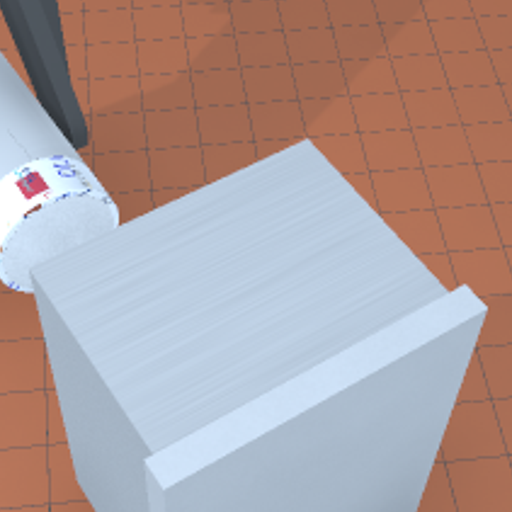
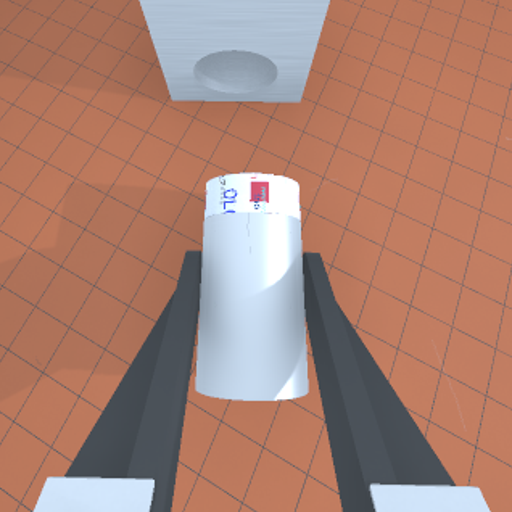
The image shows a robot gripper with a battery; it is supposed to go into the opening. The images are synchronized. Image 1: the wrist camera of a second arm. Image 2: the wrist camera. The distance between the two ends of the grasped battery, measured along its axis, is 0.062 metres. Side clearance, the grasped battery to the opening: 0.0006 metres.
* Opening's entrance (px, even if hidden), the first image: (182, 367)
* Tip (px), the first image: (59, 243)
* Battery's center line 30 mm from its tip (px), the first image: (5, 165)
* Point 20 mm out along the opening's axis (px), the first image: (137, 305)
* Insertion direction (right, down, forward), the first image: [0.54, 0.70, -0.47]
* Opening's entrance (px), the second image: (235, 73)
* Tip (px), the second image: (252, 185)
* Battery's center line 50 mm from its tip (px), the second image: (251, 347)
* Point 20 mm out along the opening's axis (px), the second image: (234, 118)
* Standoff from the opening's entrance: 46.0 mm
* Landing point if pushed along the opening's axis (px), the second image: (252, 73)
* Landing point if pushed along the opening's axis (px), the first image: (155, 380)

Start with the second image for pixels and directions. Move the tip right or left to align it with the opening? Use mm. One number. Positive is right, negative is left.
-6.9

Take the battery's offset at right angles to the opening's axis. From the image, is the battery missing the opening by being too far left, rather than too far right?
No
